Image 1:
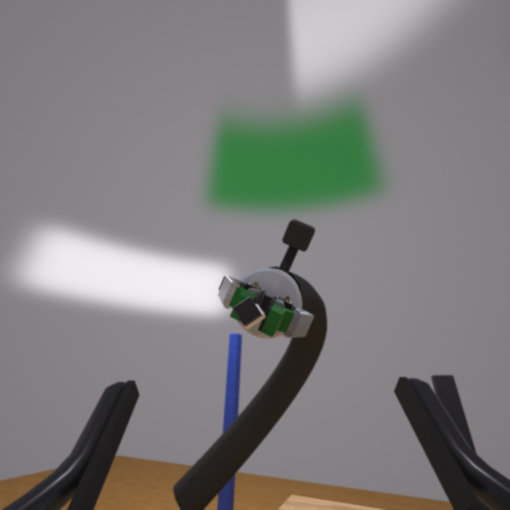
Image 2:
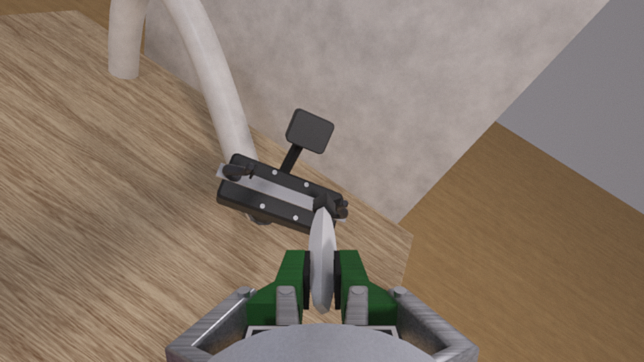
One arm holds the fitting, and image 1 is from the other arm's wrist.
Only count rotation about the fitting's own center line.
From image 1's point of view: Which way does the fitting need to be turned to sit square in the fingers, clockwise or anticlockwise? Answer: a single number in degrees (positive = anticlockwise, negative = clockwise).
32

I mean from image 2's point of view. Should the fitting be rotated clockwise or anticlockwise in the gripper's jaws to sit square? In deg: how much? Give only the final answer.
Clockwise, 32°

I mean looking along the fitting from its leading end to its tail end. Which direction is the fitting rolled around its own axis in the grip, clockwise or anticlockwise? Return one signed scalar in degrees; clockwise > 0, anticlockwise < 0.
32

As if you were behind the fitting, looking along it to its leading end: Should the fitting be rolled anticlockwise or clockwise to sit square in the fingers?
Clockwise
